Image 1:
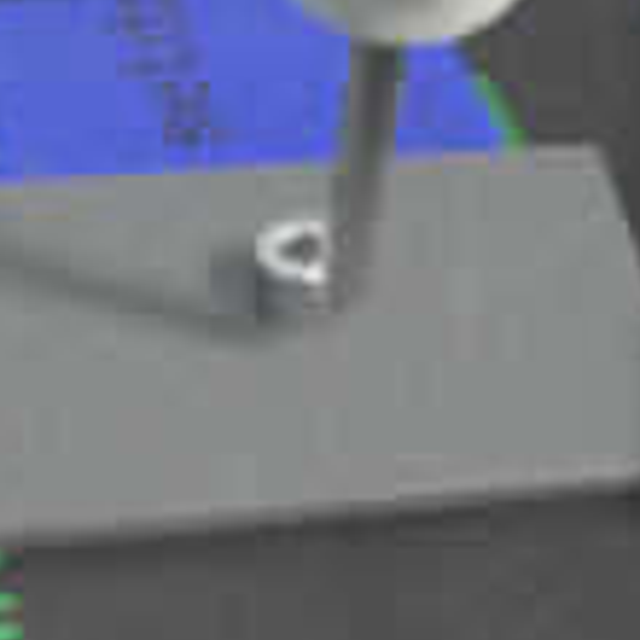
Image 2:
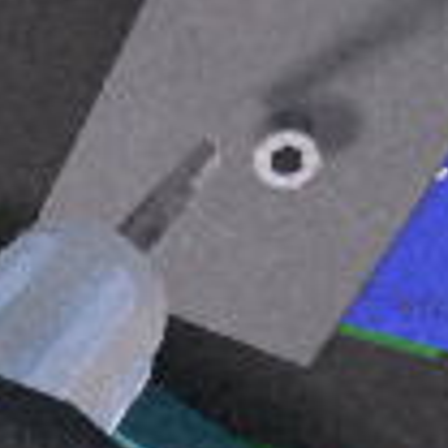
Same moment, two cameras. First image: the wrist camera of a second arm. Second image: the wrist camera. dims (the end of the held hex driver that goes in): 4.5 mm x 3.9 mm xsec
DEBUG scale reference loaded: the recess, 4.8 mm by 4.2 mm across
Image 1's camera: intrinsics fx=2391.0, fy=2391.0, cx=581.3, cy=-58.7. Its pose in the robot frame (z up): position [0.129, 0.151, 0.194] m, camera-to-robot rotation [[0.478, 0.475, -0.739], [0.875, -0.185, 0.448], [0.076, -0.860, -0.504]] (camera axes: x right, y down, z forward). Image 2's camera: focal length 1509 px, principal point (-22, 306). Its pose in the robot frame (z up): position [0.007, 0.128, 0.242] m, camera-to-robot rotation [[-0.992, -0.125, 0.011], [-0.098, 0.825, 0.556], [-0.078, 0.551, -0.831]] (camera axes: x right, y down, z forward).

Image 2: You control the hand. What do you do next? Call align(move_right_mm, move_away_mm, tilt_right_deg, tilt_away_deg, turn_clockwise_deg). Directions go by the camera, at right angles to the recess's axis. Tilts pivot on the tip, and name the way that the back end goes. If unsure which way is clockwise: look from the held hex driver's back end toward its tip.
align(10.5, 4.9, 17, 11, 0)
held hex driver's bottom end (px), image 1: (342, 290)
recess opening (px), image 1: (303, 245)
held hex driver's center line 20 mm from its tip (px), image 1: (362, 159)
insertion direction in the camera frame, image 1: [-0.08, 0.86, 0.50]
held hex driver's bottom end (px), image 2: (205, 155)
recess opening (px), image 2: (287, 161)
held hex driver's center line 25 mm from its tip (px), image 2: (147, 223)
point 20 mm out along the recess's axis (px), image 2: (302, 238)
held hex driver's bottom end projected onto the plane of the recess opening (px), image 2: (204, 142)
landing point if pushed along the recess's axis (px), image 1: (340, 325)
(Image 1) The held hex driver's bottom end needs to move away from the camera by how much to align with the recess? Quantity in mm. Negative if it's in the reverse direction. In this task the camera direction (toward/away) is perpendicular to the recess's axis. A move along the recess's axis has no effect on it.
11.0
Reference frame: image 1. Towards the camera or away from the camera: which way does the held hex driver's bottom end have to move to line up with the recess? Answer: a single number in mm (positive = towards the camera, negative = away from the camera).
-11.0
